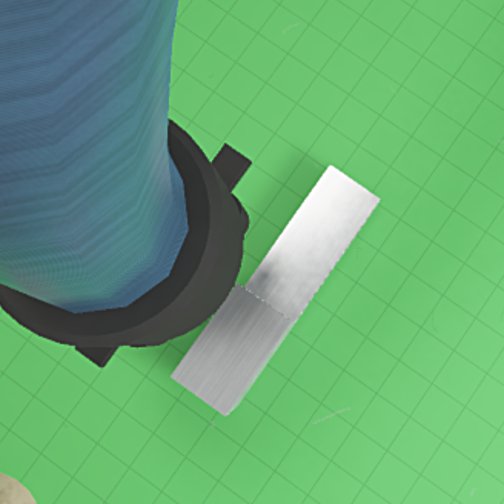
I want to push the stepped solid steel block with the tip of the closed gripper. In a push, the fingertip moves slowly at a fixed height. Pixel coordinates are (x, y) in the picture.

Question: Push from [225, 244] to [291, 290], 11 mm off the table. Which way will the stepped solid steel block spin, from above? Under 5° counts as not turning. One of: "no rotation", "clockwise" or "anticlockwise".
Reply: clockwise
